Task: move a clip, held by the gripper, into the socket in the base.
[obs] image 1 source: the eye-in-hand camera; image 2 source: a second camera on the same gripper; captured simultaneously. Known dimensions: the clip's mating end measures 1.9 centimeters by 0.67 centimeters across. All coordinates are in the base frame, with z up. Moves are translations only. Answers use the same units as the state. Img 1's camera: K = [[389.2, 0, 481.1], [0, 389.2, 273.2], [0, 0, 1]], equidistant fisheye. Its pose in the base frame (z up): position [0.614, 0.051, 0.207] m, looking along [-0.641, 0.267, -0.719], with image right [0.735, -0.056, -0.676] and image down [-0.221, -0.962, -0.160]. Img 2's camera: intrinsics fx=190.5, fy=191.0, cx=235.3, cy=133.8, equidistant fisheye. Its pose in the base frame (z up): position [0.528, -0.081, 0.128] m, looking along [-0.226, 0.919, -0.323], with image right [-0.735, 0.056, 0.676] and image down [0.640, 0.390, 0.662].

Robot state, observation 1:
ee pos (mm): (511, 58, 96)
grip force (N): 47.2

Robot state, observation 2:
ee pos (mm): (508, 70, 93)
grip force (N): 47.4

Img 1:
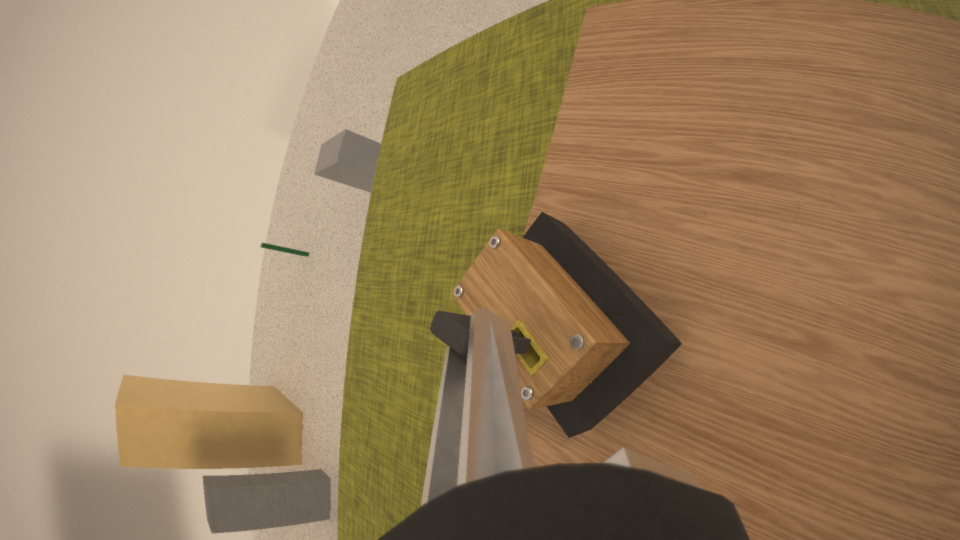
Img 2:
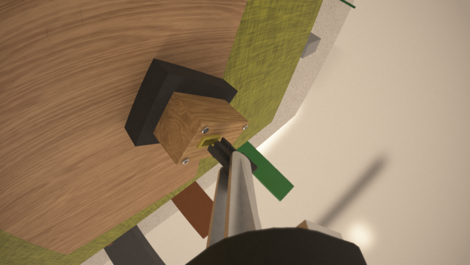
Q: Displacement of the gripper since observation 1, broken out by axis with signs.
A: (-3, 12, -3)
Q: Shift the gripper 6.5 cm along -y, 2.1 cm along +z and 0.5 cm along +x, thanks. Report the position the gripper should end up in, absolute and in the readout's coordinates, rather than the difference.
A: (513, 5, 114)
